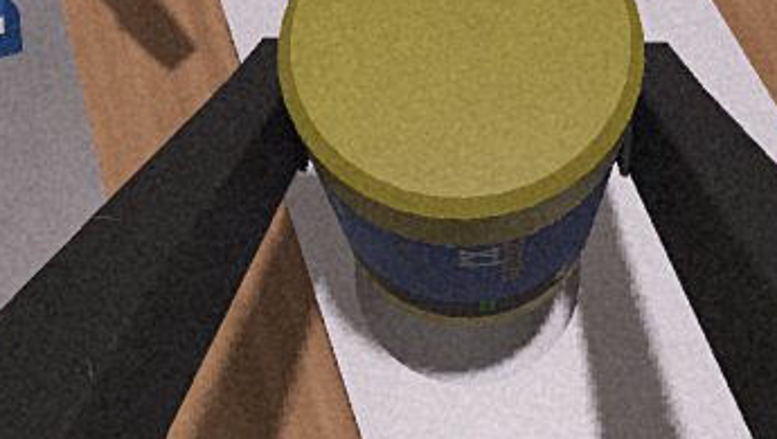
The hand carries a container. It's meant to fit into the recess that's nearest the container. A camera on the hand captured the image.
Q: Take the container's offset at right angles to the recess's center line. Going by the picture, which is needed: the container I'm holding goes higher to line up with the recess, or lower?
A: lower
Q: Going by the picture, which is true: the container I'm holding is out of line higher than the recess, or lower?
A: higher
